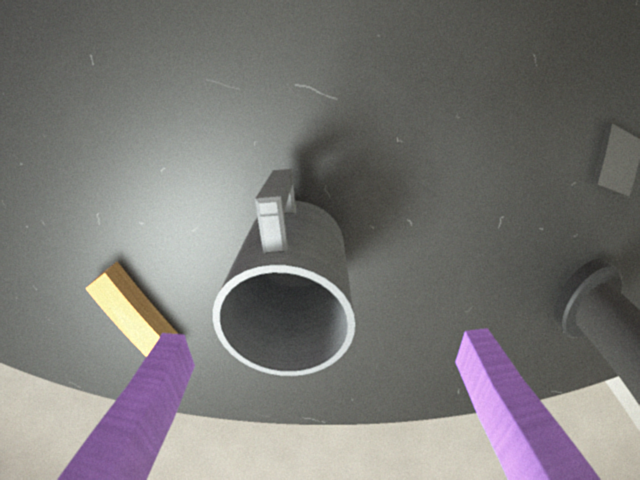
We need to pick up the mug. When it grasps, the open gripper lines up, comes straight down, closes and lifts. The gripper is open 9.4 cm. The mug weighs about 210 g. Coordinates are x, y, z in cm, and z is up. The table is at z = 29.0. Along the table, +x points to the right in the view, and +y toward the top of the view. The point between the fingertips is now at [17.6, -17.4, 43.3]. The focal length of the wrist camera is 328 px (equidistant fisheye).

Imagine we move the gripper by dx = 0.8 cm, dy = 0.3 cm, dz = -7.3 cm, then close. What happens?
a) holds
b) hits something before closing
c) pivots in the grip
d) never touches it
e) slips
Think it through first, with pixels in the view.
Open fingertips: [249, 252] and [428, 249]
Their height above the table: 7.1 cm
Way in: a finger hits the mug at [226, 283].
Answer: b
